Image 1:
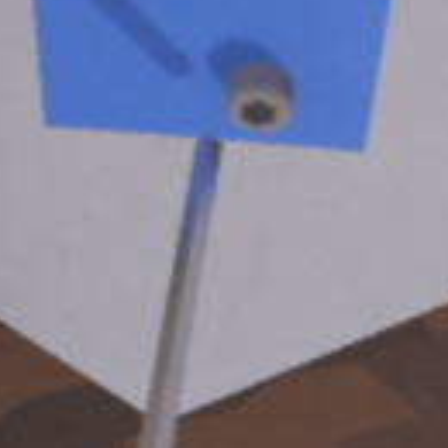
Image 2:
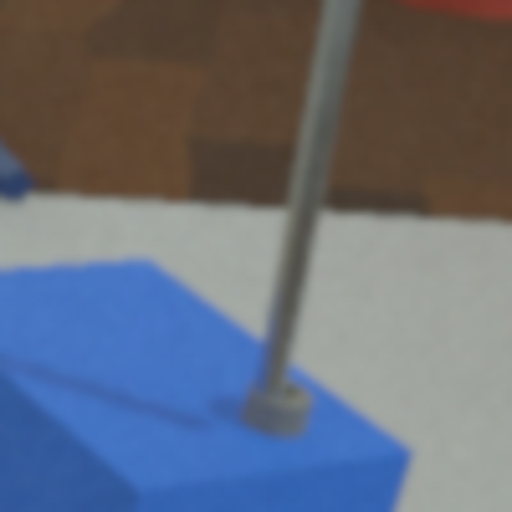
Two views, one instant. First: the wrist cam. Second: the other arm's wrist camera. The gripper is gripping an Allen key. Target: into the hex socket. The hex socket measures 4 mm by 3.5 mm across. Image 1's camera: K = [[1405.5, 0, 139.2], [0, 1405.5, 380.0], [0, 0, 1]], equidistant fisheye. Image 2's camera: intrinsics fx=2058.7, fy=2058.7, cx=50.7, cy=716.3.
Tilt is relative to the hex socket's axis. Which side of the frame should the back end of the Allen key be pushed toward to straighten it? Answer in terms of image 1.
Right
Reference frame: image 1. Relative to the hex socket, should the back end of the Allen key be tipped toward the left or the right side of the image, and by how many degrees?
Toward the right side, 3 degrees
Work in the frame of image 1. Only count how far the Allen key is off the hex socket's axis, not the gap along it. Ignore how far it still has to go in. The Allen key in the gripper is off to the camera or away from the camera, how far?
Away from the camera, 3.5 mm.
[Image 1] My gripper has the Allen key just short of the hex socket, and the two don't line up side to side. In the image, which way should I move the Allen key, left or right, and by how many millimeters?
Right, 4.6 mm
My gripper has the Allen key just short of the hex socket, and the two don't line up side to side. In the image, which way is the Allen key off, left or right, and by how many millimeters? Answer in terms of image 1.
Left, 4.6 mm
